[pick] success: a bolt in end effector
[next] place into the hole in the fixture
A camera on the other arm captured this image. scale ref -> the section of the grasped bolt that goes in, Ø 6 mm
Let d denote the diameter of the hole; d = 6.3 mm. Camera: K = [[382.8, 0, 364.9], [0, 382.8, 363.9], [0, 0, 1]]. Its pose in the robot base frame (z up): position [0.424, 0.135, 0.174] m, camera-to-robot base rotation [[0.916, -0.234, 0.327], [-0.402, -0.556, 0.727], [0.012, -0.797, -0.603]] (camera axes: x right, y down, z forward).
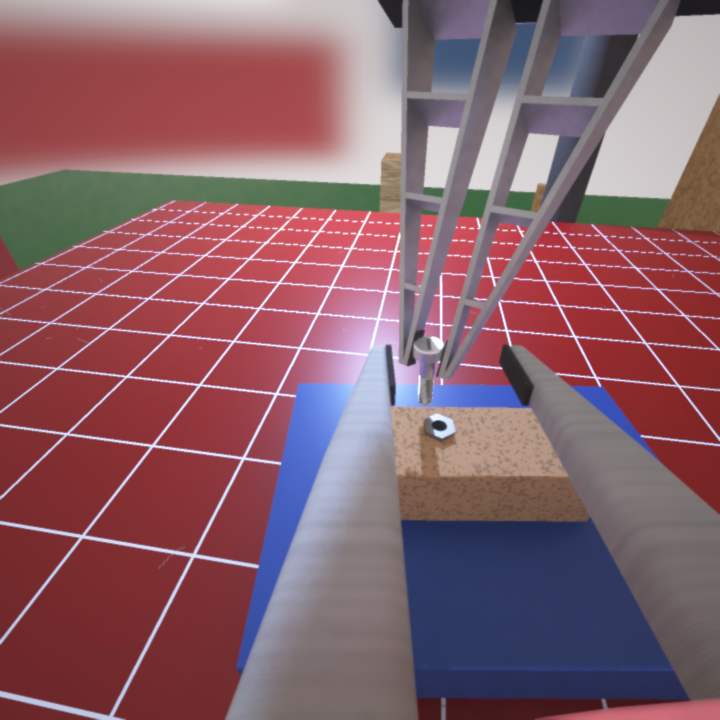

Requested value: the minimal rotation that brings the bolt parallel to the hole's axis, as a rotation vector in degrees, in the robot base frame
[1, 3, 0]
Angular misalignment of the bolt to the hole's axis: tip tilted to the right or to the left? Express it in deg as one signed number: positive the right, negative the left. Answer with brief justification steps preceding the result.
Tip at (424, 401)
20 mm back along its center line: (427, 362)
If it were straight, that would be at (430, 362)
The difference has a component of 2.7 px to the left
At about 2.64 px/mm, that's 2.7 / 2.64 = 1.0 mm
Its rear end leans asin(1.0 / 20) = 3° that way, so its tip points to the right
Final answer: 3
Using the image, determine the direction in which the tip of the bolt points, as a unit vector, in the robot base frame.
[0.05, -0.02, -1.00]
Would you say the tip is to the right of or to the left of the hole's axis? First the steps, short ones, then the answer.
Tip at (424, 401), hole at (439, 425)
Gap along the axis ≈ 4.1 mm
Pushed straight in, it lands at (423, 408)
Its miss has a component of 18.1 px to the left
Scale that way ≈ 2.47 px/mm
Offset = 18.1 / 2.47 = 7.3 mm
Final answer: left
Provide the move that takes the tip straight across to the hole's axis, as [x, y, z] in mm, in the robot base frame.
[0.7, -11.0, 0.0]
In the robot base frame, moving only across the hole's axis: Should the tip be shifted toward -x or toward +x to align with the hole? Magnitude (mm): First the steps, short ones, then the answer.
Move to the right ≈ 7.3 mm, along [0.79, -0.61, 0.00]
Move further from the camera ≈ -8.3 mm, along [0.61, 0.79, 0.00]
x: 7.3 × 0.79 + -8.3 × 0.61 = 0.7 mm
Final answer: 0.7 mm +x
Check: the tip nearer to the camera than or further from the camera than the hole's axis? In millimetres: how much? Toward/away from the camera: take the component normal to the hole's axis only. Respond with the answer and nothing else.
8.3 mm further
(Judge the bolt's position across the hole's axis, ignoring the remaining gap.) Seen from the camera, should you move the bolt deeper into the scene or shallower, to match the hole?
Shallower
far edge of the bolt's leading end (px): (425, 396)
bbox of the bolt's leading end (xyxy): [417, 396, 432, 405]
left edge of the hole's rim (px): (431, 424)
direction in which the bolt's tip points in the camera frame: [0.04, 0.80, 0.60]
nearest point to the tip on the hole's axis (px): (440, 418)
